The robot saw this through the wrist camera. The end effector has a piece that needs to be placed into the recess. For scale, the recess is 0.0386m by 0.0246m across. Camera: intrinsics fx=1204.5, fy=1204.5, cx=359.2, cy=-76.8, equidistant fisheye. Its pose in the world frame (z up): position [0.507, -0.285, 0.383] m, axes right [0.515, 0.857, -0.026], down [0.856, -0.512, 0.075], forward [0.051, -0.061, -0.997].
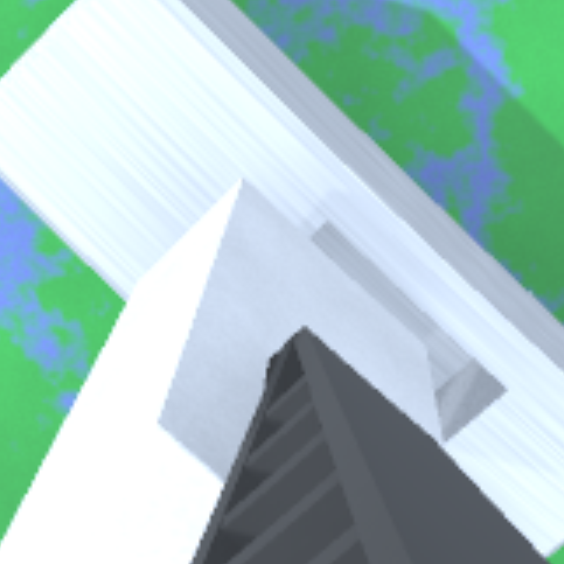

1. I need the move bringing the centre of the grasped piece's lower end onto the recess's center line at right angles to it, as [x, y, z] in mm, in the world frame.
[14.8, 3.7, 0.0]
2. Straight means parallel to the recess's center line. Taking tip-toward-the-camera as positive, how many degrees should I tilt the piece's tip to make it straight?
3 degrees
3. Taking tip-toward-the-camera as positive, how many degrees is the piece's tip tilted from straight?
-3 degrees
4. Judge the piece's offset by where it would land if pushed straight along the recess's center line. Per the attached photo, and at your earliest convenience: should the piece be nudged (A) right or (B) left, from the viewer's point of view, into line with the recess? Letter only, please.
A
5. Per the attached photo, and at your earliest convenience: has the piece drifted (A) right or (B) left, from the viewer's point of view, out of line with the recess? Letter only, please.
B
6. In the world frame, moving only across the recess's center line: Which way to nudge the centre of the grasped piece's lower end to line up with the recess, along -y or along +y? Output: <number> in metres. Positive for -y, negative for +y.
-0.004
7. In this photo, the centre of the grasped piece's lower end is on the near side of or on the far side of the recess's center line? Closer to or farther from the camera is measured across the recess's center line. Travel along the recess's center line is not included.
Near side
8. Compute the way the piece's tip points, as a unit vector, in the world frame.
[0.02, -0.06, -1.00]
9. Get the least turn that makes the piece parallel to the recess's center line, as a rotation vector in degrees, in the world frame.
[3, 1, 0]
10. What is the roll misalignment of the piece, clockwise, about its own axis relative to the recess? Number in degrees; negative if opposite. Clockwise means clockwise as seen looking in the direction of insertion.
-1
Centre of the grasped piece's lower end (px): [282, 314]
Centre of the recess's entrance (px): [360, 360]
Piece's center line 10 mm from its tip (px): [278, 339]
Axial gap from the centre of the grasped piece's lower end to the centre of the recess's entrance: 0.008 m
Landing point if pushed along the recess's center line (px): [287, 293]
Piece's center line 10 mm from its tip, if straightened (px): [275, 342]
